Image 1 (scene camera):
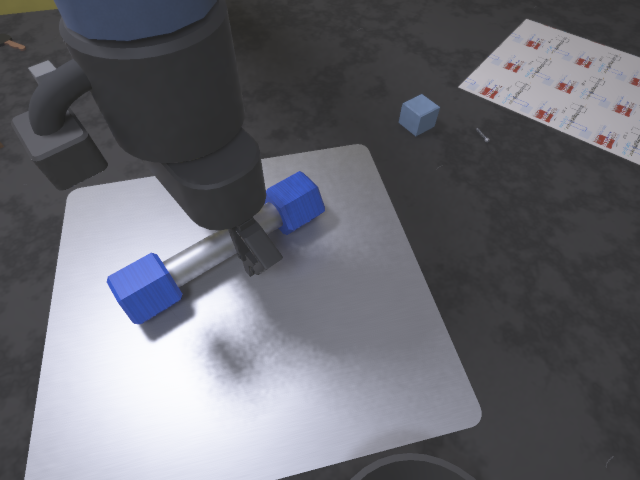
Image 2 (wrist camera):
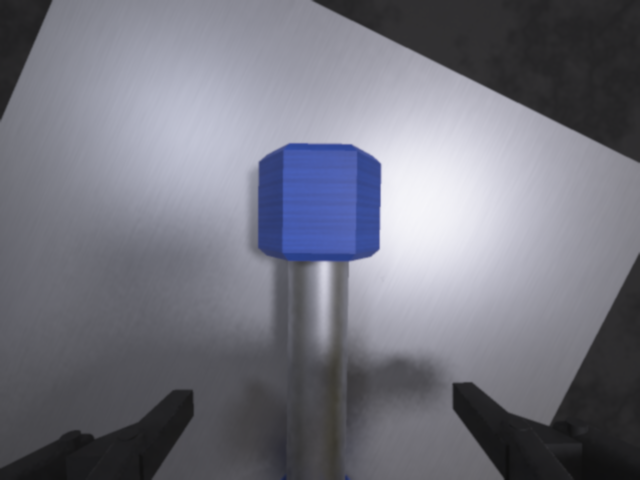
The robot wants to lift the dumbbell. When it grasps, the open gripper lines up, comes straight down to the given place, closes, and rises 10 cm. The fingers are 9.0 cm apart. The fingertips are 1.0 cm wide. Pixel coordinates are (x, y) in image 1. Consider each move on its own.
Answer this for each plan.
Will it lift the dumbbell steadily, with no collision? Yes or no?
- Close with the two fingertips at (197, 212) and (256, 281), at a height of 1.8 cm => Yes
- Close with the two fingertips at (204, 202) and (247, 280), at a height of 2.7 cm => No
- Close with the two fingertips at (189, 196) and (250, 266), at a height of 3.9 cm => No
